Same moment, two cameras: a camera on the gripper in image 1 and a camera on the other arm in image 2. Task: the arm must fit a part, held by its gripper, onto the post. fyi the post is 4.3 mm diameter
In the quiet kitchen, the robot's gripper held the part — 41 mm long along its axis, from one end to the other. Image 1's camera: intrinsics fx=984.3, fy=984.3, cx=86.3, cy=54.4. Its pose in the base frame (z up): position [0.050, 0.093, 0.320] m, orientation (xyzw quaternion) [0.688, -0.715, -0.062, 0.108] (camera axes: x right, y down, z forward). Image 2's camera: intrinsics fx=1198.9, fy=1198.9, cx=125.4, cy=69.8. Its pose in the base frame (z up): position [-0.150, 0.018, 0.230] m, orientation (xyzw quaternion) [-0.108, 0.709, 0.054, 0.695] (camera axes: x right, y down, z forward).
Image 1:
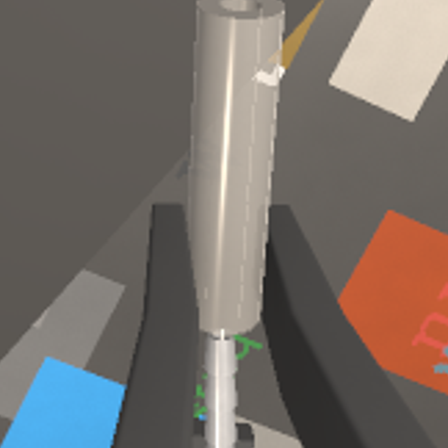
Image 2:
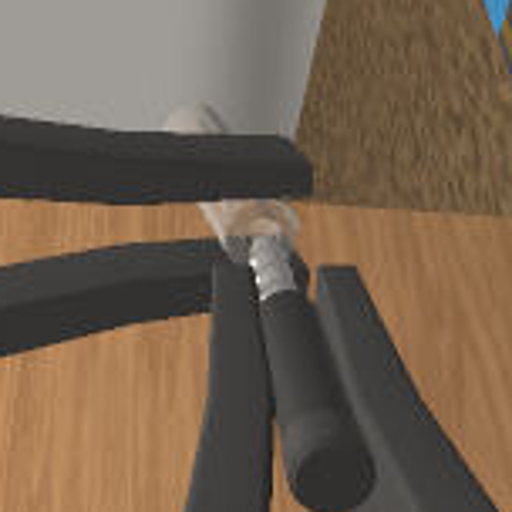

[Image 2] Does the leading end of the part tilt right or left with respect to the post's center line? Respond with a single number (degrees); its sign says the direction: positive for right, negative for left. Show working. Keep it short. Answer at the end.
Leading end at (262, 236)
10 mm back along its center line: (242, 206)
If it were straight, that would be at (254, 208)
The difference has a component of 10.8 px left
At about 7.67 px/mm, that's 10.8 / 7.67 = 1.4 mm
Its back end leans asin(1.4 / 10) = 8° that way, so its leading end points right
Answer: 8
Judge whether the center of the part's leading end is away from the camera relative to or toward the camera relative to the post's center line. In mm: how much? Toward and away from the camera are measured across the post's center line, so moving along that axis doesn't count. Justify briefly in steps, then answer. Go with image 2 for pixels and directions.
Image 2: leading end at (262, 236), post at (265, 246)
Image 1: leading end at (221, 313), post at (220, 334)
Let g be the gap along the axis, d the offset away from image 2's camera, and s the offset to the right in image 2
s ≈ 0.0 mm
In image 2 it looks 1.3 mm out along the axis: 0.38 g - 0.92 d = 1.3
In image 1 it looks 2.6 mm out along the axis: 0.88 g + 0.08 d + 0.47 s = 2.6
Solving: g = 3.0 mm, d = -0.2 mm
Answer: 0.2 mm toward
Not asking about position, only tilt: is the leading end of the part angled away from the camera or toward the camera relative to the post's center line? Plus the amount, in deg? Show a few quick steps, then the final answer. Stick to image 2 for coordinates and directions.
Leading end at (262, 236)
10 mm back along its center line: (242, 206)
If it were straight, that would be at (254, 208)
The difference has a component of 5.4 px toward the camera
At about 7.24 px/mm, that's 5.4 / 7.24 = 0.7 mm
Its back end leans asin(0.7 / 10) = 4° that way, so its leading end points away from the camera
Answer: 4° away
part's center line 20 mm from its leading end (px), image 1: (230, 173)
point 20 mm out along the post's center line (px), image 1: (220, 185)
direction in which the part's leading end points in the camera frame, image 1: [0.00, 0.93, 0.37]
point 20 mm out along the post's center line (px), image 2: (249, 192)
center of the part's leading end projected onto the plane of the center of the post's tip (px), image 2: (265, 245)
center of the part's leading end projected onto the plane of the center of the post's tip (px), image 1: (221, 334)
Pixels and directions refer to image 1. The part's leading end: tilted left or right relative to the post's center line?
left
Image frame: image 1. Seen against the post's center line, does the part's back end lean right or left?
right
